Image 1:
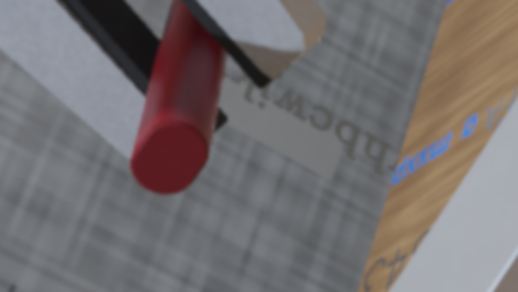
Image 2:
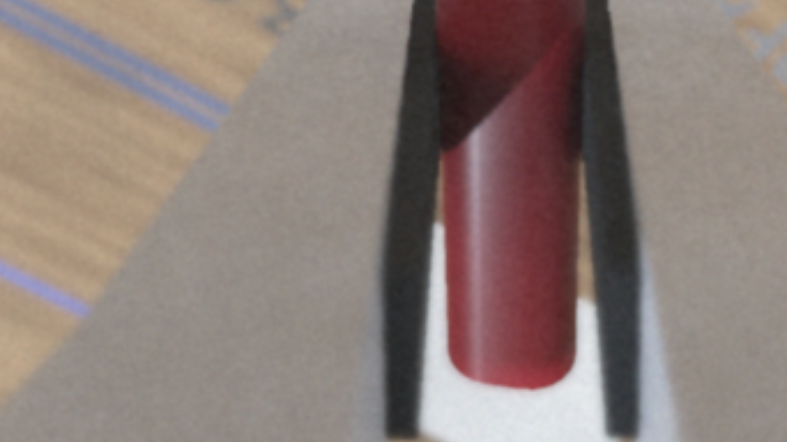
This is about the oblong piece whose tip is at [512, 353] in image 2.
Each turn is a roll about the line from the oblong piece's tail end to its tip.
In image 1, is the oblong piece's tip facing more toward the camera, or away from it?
Toward

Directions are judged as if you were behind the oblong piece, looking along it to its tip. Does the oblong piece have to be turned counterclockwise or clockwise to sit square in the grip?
Counterclockwise

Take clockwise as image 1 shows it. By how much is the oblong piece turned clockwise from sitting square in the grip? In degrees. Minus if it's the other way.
-11.6
